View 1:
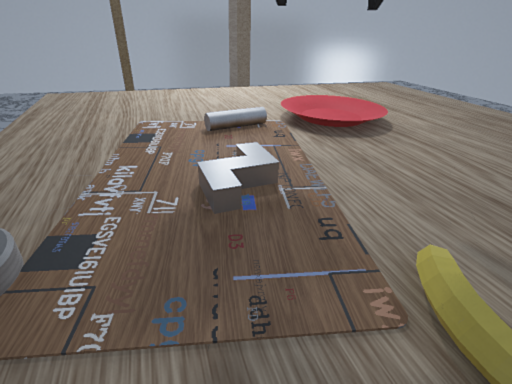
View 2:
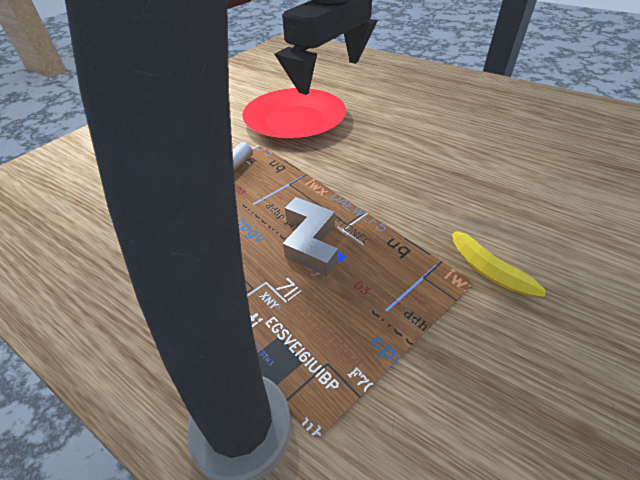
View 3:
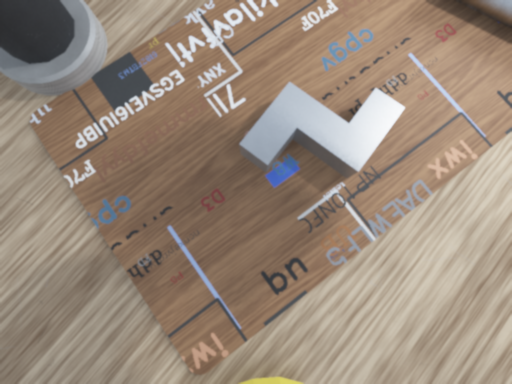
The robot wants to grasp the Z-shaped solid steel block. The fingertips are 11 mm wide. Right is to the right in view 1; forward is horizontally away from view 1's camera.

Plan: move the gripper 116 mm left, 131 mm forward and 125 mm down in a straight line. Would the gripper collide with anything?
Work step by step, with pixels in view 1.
Path of the gripper's tip: (329, 8) to (230, 99)
Height above the table: 172 mm to 48 mm
Nothing is in the way.
Answer: No.
